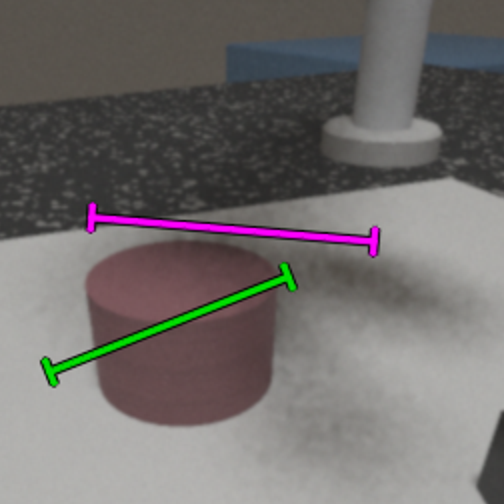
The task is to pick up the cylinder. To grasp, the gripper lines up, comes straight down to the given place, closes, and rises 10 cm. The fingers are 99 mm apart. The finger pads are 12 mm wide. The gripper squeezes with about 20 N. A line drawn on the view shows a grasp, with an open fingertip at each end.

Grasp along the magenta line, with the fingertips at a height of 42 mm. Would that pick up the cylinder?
No.
